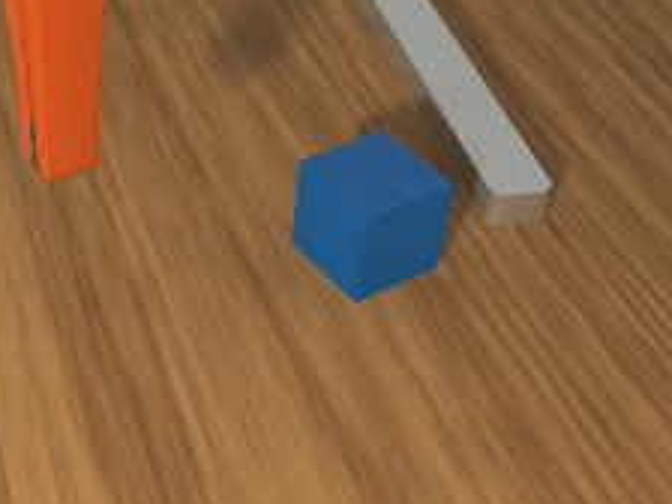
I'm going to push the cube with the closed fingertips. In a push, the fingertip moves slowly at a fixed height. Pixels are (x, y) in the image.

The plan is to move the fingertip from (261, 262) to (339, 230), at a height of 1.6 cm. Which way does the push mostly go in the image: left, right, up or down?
right

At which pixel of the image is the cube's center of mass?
(369, 214)

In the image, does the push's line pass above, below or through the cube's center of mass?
Through it

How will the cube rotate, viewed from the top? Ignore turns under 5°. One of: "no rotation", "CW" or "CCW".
no rotation
